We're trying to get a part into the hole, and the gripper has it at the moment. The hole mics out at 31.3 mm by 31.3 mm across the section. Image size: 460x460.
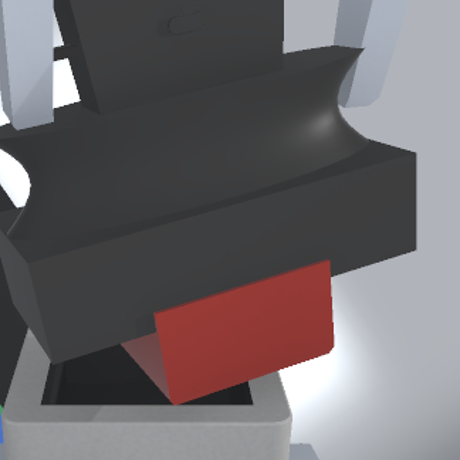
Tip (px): (217, 347)
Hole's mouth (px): (147, 359)
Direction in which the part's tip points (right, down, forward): [0.16, 0.84, 0.52]
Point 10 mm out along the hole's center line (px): (146, 305)
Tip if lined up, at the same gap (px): (147, 336)
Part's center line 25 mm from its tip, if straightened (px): (224, 194)
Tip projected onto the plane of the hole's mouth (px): (216, 371)
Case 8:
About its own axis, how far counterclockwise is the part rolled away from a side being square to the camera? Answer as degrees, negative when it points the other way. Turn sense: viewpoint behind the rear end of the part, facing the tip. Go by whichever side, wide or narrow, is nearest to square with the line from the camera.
+21
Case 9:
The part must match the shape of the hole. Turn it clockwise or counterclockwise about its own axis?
Clockwise
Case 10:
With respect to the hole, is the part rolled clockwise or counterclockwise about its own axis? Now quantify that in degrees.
20° counterclockwise
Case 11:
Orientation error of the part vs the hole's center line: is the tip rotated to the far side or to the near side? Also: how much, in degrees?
2° to the far side
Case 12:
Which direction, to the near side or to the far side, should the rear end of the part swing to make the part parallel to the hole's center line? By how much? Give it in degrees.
2° to the far side
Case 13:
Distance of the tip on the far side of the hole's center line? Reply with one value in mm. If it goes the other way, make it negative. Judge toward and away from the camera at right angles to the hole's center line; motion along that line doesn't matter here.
-4.0
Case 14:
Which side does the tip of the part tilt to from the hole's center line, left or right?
Right
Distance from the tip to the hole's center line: 12.5 mm
